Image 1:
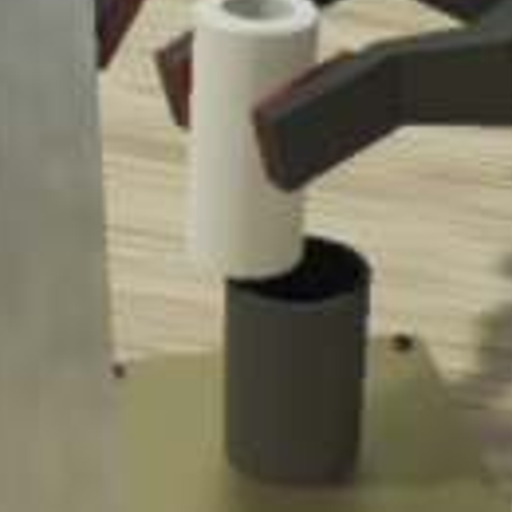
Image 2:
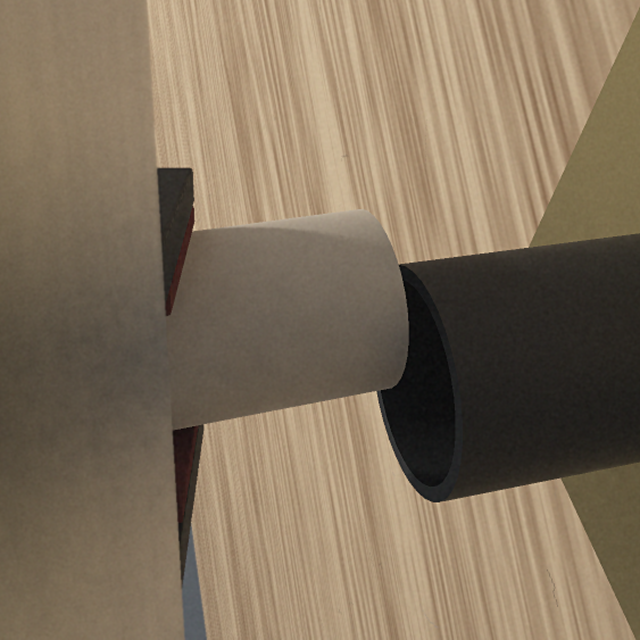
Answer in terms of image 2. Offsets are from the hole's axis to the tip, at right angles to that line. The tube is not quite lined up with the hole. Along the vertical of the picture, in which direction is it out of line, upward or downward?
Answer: Upward

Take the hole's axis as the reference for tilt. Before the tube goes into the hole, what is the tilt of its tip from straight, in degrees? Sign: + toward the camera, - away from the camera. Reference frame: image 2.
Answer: -2°

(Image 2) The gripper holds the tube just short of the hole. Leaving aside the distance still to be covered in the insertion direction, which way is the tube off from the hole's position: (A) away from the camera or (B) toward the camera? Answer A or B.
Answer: A
